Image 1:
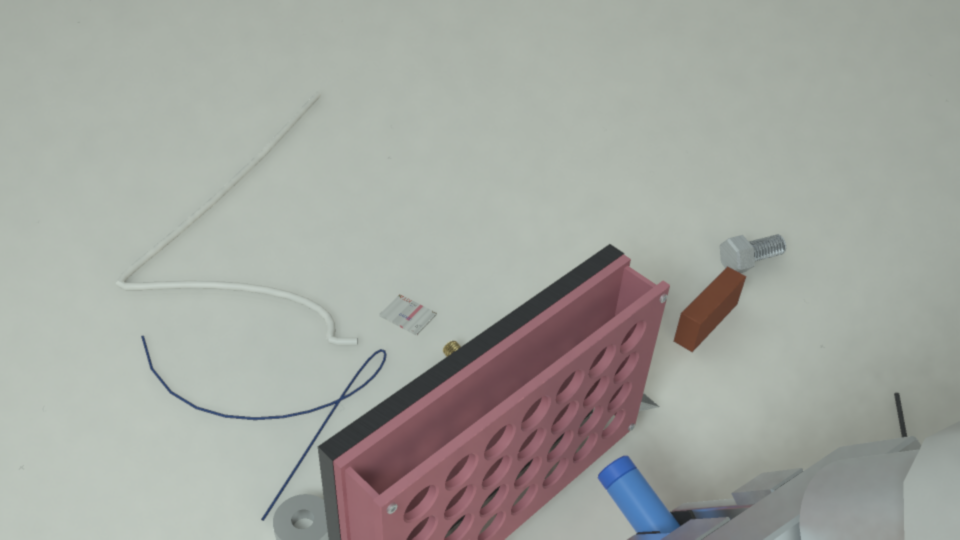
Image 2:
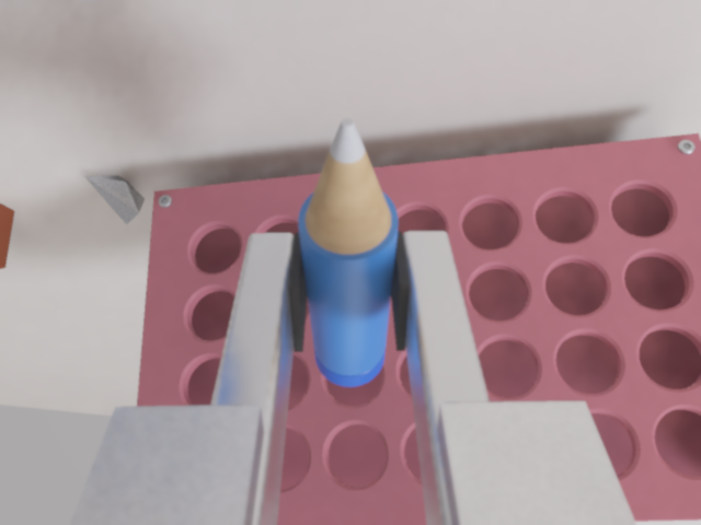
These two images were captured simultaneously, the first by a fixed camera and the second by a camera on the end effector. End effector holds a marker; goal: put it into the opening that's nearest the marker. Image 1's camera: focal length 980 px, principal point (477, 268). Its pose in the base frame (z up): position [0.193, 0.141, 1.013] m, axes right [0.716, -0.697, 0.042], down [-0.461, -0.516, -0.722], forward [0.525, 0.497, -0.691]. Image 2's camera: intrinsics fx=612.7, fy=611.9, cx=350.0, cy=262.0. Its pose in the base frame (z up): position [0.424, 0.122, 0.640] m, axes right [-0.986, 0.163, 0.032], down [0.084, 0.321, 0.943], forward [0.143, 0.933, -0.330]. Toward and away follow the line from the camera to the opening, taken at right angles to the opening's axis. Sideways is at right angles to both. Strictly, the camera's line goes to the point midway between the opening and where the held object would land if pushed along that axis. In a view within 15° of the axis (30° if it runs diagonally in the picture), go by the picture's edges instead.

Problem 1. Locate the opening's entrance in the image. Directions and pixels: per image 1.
(565, 417)

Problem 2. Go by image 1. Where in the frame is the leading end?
(612, 465)

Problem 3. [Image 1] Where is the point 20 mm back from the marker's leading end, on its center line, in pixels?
(636, 499)

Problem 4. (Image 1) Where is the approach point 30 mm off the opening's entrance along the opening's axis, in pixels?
(609, 452)

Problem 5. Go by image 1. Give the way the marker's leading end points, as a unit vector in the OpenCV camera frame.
[-0.54, -0.74, 0.39]

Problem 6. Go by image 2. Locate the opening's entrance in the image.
(352, 375)

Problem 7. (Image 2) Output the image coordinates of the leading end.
(349, 355)

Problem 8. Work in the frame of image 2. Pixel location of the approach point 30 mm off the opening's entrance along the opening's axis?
(335, 360)

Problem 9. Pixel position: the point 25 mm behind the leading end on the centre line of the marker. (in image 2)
(349, 311)

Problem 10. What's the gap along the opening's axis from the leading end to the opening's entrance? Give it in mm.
36 mm

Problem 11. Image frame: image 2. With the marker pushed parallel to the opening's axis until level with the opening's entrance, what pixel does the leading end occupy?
(367, 375)

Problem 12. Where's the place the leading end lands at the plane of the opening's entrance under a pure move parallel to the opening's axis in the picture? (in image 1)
(558, 422)

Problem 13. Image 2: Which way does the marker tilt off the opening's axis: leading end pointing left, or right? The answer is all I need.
left

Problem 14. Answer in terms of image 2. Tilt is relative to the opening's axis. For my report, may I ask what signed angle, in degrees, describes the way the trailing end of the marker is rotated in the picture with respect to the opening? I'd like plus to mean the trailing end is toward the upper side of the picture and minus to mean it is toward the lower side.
+14°

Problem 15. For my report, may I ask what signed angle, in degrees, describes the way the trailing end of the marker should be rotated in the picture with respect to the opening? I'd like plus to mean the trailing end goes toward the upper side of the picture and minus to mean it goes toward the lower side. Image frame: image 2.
-14°

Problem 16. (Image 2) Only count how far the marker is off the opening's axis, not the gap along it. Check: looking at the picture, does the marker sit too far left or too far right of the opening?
Too far right

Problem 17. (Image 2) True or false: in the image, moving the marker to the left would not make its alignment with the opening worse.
True

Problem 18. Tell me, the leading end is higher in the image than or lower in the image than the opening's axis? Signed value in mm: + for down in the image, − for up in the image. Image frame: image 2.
0

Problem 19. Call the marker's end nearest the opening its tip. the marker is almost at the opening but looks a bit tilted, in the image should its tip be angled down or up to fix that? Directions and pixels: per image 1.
its tip should be angled down.

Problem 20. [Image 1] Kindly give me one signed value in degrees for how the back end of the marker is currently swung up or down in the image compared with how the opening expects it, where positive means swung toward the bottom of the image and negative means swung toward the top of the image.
+15°

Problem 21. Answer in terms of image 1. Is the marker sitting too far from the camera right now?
No

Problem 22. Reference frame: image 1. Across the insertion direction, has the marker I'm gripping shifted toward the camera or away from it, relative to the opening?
It has shifted toward the camera.
